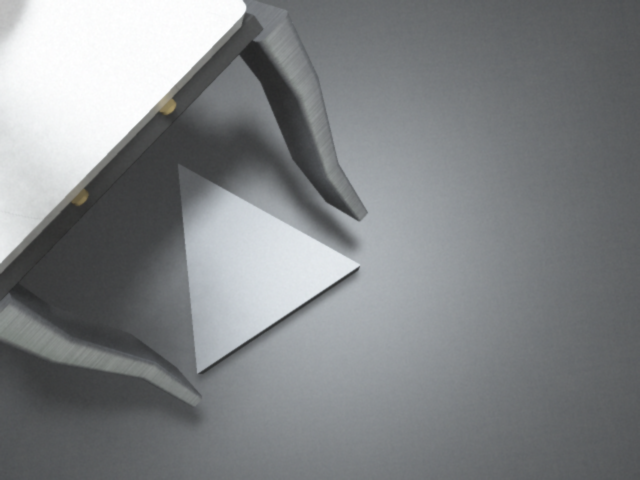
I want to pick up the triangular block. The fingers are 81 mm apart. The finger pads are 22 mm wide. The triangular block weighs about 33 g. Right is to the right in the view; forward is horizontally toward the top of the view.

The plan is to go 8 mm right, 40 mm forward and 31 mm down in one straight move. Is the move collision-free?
No
